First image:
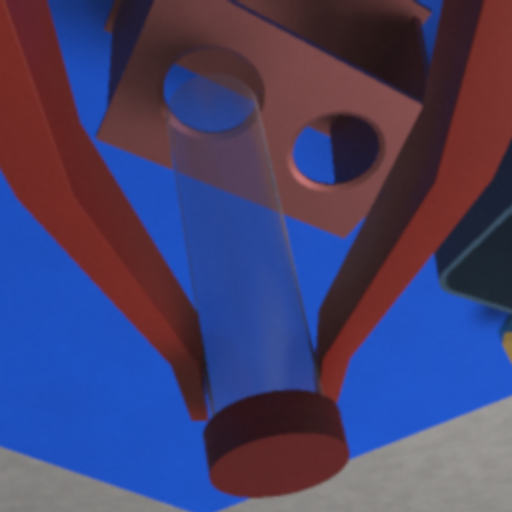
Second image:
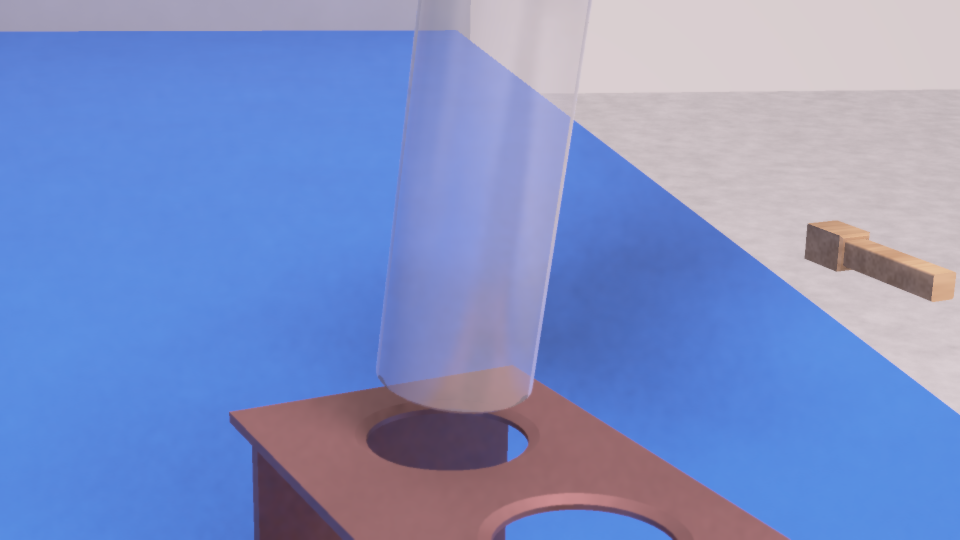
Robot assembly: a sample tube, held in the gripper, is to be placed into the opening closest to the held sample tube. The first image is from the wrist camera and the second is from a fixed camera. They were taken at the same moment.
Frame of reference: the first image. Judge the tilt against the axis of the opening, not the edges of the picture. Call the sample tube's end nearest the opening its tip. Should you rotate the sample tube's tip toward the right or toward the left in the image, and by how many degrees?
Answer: Toward the right, 7°

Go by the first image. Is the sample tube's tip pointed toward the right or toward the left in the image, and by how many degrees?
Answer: Toward the left, 7°

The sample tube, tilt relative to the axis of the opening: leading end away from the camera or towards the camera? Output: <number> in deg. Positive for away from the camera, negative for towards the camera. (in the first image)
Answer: 0

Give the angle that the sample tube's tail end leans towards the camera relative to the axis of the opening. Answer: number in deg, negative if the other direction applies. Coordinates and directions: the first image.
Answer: 0

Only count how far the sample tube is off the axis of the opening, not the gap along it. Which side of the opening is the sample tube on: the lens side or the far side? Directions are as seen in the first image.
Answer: the lens side
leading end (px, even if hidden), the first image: (212, 113)
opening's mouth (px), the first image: (211, 96)
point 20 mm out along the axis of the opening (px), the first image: (211, 143)
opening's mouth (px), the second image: (447, 433)
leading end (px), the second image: (453, 382)
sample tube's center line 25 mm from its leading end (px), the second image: (471, 250)
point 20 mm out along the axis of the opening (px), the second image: (449, 326)
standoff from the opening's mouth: 9.3 mm
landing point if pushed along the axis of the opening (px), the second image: (452, 430)
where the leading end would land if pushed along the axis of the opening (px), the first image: (211, 92)

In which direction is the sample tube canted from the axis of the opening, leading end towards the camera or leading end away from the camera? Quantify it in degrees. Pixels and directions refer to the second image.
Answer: 4° away

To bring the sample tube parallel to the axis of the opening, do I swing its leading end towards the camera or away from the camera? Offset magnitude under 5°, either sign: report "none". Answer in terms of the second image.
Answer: none
